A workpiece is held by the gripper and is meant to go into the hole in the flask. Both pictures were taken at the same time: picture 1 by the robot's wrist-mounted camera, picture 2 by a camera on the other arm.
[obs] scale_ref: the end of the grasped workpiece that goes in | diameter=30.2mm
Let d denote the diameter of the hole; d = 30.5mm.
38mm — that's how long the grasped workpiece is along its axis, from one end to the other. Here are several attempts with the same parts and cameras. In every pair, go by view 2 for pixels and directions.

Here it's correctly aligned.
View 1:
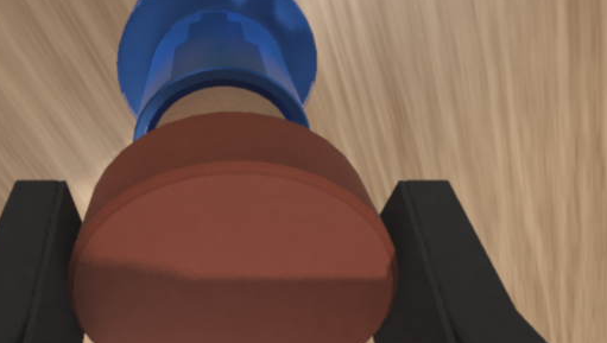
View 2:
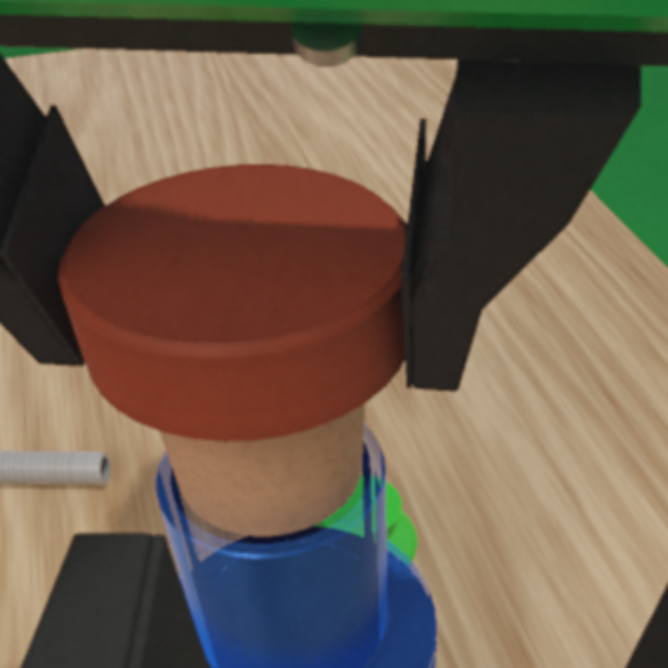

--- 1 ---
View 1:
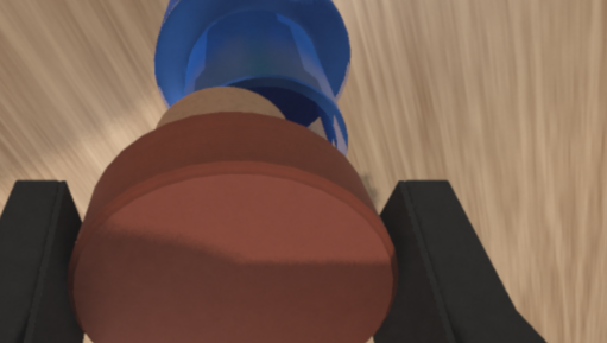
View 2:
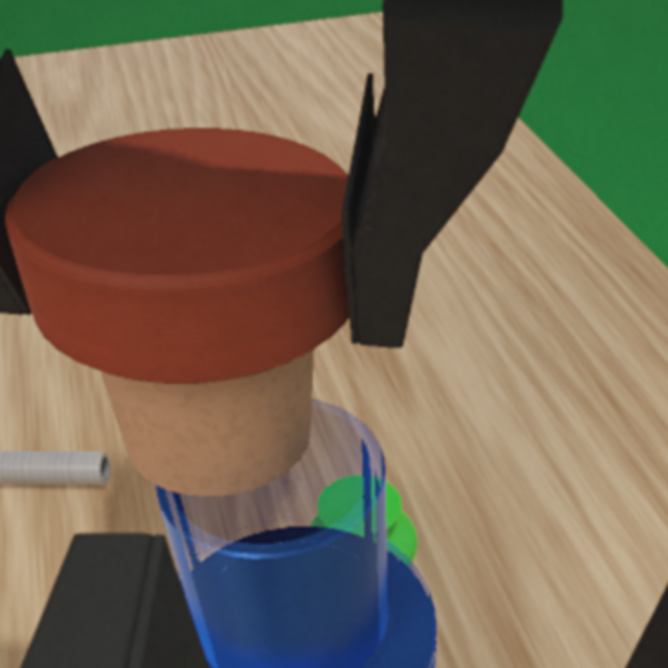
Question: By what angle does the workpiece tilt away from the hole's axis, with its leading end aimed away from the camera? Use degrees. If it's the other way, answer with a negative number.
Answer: -2.3
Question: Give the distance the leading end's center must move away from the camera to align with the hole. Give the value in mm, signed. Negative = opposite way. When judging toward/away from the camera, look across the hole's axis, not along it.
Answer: -5
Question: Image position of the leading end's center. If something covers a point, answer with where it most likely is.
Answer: (219, 433)
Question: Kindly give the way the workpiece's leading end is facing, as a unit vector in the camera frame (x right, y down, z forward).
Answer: [-0.02, 0.71, 0.70]
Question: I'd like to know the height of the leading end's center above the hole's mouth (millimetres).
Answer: 4 mm

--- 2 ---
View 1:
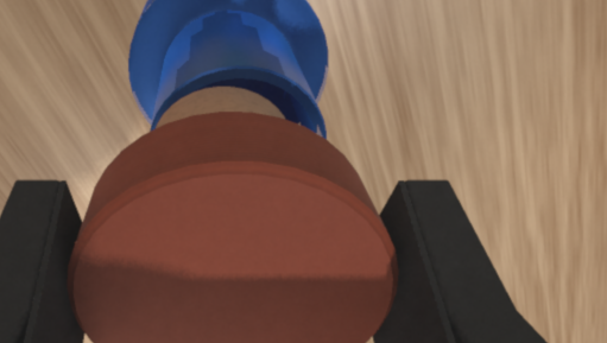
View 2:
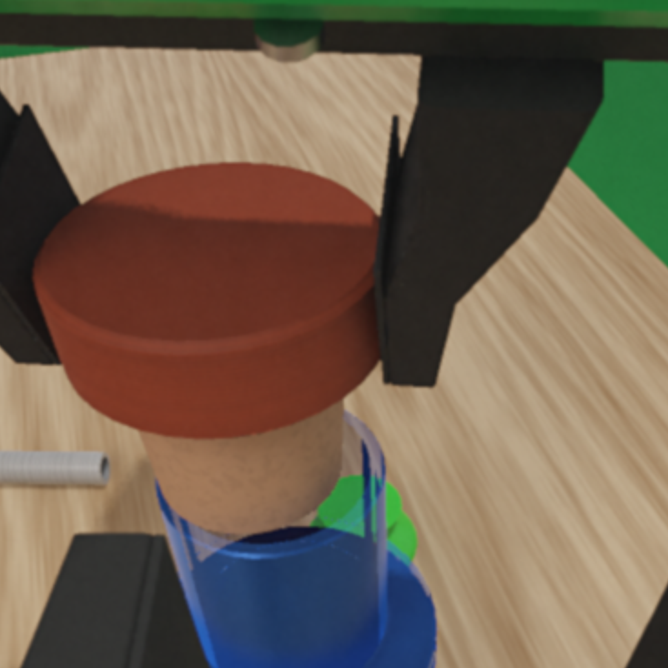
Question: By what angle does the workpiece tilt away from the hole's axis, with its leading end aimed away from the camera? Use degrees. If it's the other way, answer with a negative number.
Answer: 0.0
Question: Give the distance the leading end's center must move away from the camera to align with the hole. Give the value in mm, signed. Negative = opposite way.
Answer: -1
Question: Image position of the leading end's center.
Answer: (251, 465)
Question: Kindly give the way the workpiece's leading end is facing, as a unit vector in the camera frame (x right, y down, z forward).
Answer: [0.02, 0.68, 0.74]
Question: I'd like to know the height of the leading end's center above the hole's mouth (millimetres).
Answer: 0 mm
